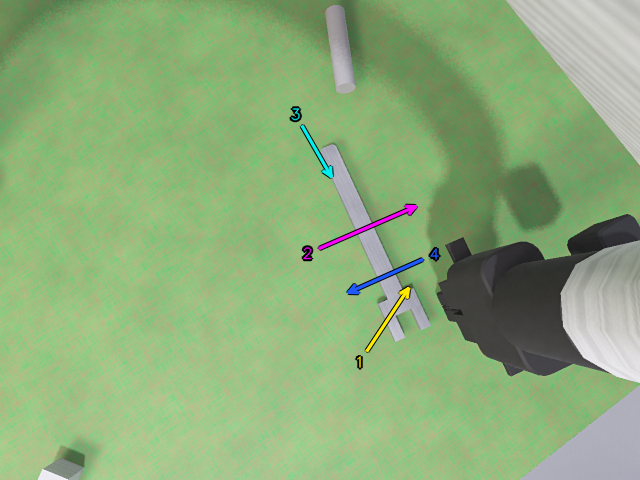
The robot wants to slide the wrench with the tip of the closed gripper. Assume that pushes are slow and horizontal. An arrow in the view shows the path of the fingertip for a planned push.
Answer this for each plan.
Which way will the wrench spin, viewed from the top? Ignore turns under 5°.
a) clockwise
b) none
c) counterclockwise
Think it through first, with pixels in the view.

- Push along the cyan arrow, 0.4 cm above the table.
Center of mass: (372, 246)
Path: (302, 126) to (331, 176)
The line of the push goes through the center of mass.
That leaves almost no lever to turn it.
Answer: b
